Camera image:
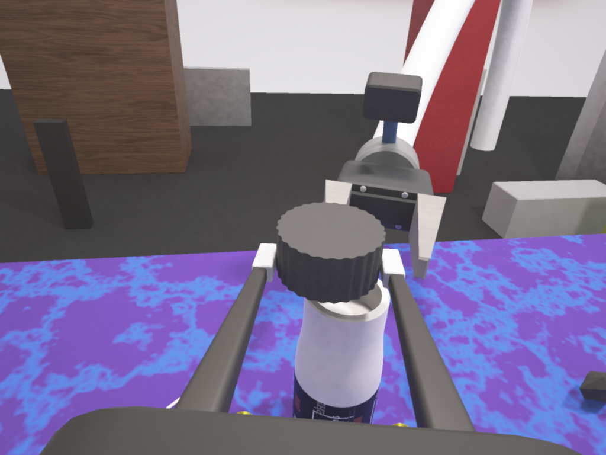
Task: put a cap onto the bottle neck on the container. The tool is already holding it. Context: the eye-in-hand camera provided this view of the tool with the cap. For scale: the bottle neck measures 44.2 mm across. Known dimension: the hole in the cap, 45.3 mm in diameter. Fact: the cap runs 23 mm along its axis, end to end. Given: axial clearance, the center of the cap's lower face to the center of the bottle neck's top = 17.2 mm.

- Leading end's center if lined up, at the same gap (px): (350, 263)
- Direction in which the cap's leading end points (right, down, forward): [-0.04, 0.86, 0.50]
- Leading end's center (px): (327, 268)
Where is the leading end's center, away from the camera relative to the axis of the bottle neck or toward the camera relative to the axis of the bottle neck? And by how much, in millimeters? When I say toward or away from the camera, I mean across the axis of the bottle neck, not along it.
Toward, 6.4 mm
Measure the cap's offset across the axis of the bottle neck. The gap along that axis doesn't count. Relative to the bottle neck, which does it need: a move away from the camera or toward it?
away
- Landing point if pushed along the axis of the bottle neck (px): (324, 296)
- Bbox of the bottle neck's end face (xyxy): [306, 266, 388, 319]
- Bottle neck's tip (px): (347, 290)
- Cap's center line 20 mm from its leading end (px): (330, 233)
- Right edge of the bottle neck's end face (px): (388, 295)
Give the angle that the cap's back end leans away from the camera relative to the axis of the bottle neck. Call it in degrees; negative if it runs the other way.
-1
